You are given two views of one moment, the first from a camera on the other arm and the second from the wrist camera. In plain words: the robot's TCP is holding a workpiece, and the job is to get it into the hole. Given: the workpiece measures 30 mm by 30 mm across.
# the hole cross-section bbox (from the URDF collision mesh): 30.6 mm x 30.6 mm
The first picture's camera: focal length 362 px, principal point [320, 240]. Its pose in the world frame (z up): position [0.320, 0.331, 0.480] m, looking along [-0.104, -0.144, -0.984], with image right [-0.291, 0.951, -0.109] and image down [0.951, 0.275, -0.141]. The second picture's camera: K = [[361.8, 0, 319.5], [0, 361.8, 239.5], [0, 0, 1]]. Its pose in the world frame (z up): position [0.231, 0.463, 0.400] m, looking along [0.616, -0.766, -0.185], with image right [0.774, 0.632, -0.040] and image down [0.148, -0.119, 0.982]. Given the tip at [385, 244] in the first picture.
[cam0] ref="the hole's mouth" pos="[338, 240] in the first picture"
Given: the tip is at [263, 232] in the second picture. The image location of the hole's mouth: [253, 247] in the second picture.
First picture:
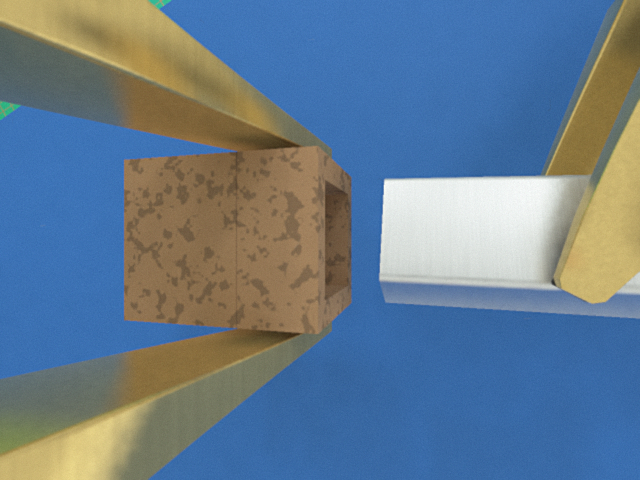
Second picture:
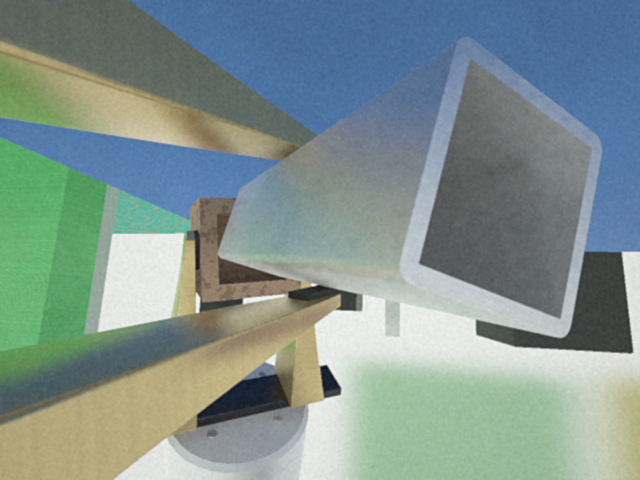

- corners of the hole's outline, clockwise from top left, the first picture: [325, 179], [348, 194], [348, 285], [325, 300]
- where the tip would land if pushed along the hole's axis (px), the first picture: [342, 244]
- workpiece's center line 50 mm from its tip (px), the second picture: [311, 226]
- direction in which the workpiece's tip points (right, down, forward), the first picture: [-0.97, -0.02, 0.24]
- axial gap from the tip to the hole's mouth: 13.1 mm
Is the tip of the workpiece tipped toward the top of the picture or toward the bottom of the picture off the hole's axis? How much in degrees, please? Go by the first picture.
up, 1 degree
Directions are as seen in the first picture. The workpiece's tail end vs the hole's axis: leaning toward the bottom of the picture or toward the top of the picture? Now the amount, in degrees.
down, 1 degree
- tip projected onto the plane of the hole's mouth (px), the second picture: [255, 233]
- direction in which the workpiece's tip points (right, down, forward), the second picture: [-0.42, 0.02, 0.91]
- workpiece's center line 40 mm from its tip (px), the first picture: [533, 248]
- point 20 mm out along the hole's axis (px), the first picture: [408, 240]
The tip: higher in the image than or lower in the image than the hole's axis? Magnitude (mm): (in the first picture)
lower, 1.4 mm
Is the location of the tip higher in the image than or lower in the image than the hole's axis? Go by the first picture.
lower
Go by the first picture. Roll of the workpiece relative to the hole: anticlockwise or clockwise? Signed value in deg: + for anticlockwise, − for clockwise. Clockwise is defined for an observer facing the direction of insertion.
-21
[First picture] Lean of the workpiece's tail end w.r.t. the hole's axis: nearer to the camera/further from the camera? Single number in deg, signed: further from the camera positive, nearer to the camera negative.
1
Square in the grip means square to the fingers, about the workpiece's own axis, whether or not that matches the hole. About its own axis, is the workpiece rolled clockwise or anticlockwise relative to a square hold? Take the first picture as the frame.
clockwise
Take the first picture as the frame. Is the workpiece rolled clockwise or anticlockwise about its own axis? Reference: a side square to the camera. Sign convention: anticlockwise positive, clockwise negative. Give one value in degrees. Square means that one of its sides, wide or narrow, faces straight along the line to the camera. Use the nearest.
-20
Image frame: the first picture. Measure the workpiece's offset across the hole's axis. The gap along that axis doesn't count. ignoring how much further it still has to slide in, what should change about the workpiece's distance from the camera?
make it closer
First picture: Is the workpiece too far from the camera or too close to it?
Too far from the camera, by 6.4 mm.
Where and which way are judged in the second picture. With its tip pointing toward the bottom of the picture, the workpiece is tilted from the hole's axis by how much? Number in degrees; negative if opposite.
1
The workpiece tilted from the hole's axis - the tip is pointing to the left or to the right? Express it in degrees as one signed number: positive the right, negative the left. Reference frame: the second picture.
-1
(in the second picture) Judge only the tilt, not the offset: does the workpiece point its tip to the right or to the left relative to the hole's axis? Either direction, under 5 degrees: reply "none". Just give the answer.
none
